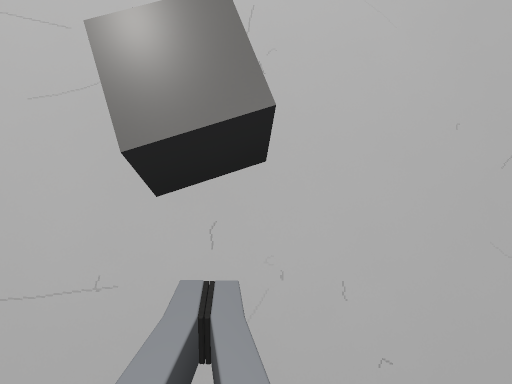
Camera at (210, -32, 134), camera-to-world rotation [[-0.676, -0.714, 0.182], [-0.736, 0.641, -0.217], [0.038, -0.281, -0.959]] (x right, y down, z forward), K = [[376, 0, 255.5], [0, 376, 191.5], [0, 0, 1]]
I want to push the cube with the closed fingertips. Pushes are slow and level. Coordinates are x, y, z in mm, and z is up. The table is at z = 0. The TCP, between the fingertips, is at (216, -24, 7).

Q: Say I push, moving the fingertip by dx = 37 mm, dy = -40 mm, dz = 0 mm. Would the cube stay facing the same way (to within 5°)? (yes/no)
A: no

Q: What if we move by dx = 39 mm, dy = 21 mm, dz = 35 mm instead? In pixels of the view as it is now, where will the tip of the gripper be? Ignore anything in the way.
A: (24, 236)

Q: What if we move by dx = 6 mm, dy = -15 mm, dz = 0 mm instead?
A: (234, 257)
